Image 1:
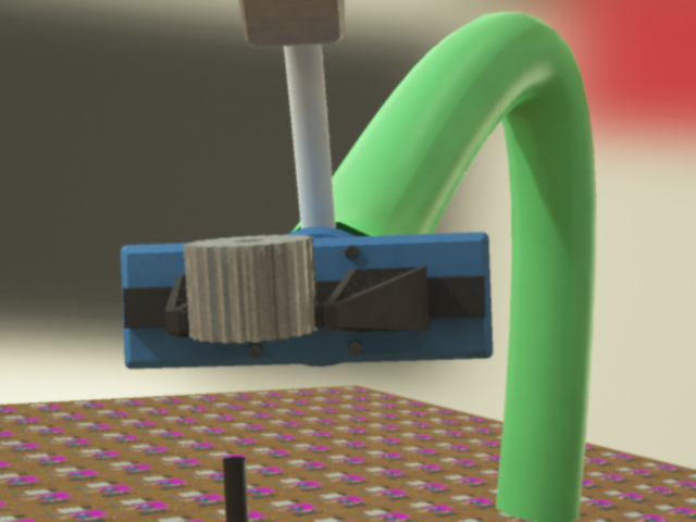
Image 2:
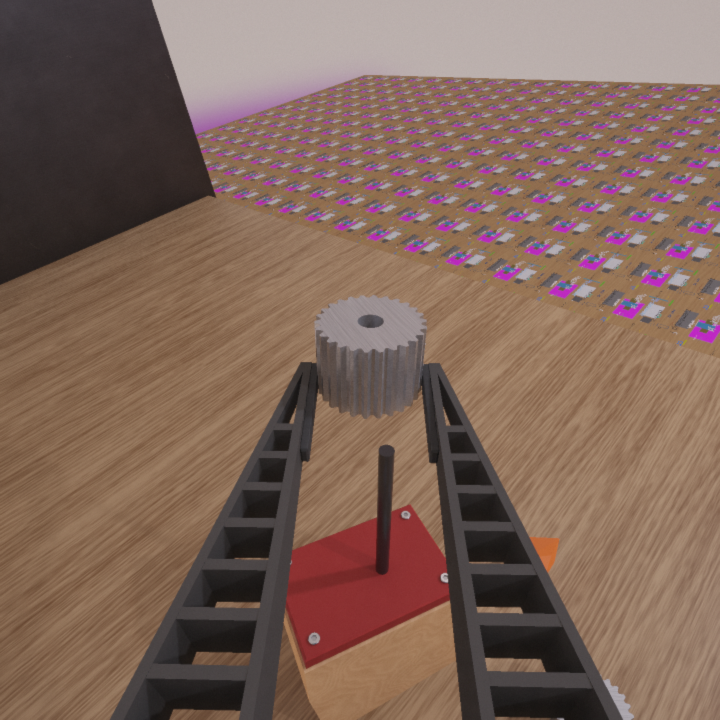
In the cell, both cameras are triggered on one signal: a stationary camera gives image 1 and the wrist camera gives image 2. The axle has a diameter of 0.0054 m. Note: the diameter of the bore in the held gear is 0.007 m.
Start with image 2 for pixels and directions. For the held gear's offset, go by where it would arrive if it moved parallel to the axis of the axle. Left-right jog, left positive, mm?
-5.8 mm
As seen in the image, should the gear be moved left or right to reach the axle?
Right
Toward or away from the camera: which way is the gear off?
Toward the camera
